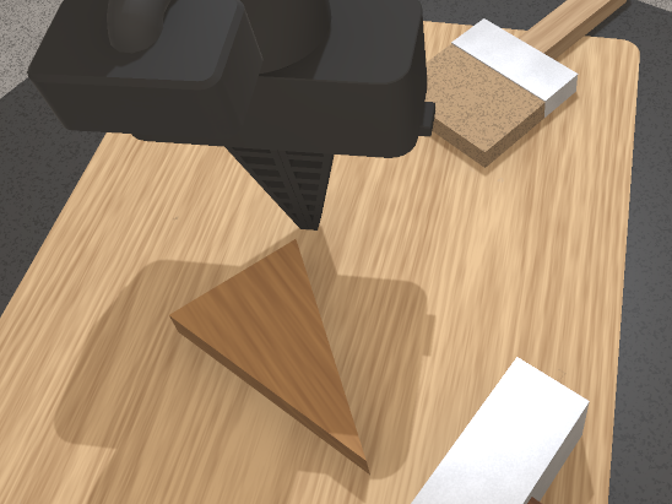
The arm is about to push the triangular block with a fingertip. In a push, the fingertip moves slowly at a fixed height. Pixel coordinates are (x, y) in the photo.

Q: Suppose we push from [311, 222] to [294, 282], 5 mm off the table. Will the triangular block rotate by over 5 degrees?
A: No.

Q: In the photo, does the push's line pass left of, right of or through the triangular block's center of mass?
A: Through it

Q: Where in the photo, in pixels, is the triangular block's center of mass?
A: [276, 339]

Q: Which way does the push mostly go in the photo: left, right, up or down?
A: down
